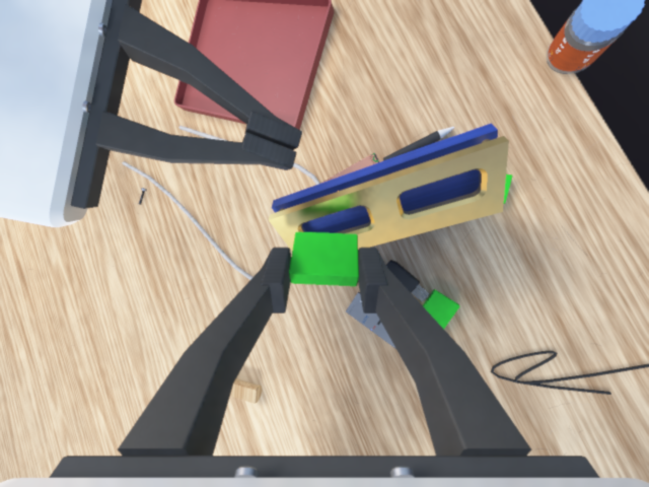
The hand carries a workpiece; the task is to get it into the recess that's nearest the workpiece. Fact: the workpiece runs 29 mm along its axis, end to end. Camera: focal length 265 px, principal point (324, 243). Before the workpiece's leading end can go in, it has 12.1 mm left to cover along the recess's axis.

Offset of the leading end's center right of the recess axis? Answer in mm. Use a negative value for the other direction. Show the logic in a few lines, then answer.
Leading end at (326, 238), recess at (335, 227)
Gap along the axis ≈ 12.1 mm
Pushed straight in, it lands at (326, 224)
Its miss has a component of 9.5 px left
Scale that way ≈ 1.59 px/mm
Offset = 9.5 / 1.59 = 6.0 mm
Final answer: -6.0
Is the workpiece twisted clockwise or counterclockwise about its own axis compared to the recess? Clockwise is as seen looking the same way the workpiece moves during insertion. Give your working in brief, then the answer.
Across its leading end, its midline runs from (297, 237) to (355, 239)
Matched to the recess, that would run from (300, 244) to (354, 232)
So it's rolled about 23° clockwise
Final answer: Clockwise
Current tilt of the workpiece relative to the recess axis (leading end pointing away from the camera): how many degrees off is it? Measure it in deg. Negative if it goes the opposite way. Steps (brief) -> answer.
Leading end at (326, 238)
20 mm back along its center line: (324, 266)
If it were straight, that would be at (326, 264)
The difference has a component of 2.1 px away from the camera
At about 1.15 px/mm, that's 2.1 / 1.15 = 1.8 mm
Its rear end leans asin(1.8 / 20) = 5° that way, so its leading end points toward the camera
Final answer: -5
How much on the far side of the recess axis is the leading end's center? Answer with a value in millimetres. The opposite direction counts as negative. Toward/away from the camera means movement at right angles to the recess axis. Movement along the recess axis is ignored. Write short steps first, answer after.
Leading end at (326, 238), recess at (335, 227)
Gap along the axis ≈ 12.1 mm
Pushed straight in, it lands at (326, 224)
Its miss has a component of 2.5 px toward the camera
Scale that way ≈ 1.17 px/mm
Offset = 2.5 / 1.17 = 2.1 mm
Final answer: -2.1
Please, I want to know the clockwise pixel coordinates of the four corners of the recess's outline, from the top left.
(298, 226), (365, 205), (373, 227), (310, 245)
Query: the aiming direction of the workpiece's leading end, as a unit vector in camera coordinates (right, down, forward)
[0.05, -0.79, 0.62]
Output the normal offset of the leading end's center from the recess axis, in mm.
6.3
